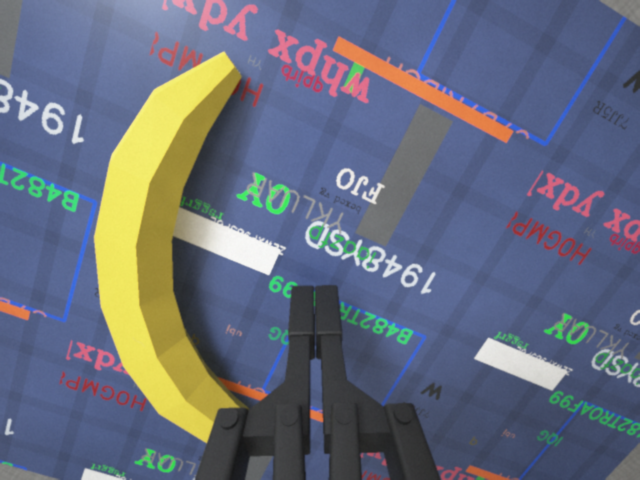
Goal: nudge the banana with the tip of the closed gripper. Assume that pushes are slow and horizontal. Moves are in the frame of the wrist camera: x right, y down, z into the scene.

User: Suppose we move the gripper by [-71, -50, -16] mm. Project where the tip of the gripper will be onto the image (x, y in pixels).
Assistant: [110, 164]

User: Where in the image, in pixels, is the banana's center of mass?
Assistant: [166, 290]

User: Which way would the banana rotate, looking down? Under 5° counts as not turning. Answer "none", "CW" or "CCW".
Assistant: CCW

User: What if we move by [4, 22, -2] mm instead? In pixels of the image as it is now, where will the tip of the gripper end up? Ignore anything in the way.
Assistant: [324, 355]
